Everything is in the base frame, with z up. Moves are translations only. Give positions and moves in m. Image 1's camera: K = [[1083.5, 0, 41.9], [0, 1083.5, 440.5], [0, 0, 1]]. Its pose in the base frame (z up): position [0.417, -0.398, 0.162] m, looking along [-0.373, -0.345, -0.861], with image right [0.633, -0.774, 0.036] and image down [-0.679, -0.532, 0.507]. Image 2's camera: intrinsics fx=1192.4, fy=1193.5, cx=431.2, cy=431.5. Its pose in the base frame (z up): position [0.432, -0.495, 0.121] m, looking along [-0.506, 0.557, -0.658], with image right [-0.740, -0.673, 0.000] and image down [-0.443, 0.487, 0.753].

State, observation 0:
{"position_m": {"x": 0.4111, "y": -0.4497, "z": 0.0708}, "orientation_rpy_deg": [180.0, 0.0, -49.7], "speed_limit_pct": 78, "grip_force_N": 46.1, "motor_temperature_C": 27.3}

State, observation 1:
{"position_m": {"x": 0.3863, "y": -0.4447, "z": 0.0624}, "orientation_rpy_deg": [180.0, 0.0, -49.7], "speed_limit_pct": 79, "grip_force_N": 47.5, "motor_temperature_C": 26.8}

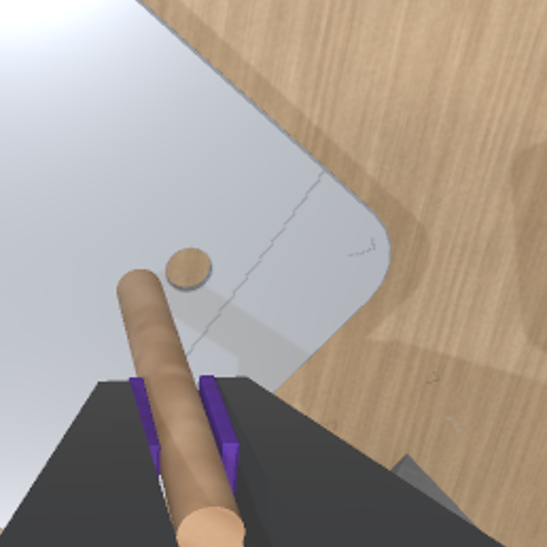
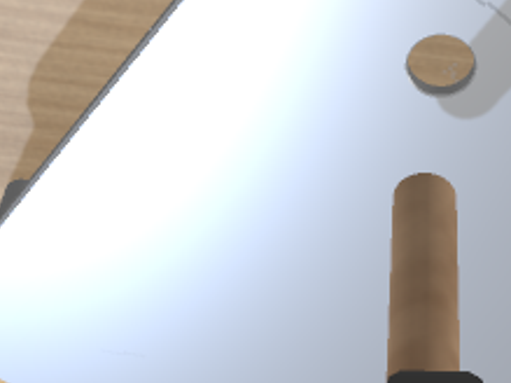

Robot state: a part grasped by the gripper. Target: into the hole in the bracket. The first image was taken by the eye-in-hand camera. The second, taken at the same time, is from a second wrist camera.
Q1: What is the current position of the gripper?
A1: {"x": 0.3863, "y": -0.4447, "z": 0.0624}

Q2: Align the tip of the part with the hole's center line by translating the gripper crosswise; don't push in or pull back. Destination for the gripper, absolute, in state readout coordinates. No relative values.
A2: {"x": 0.3904, "y": -0.4515, "z": 0.0624}
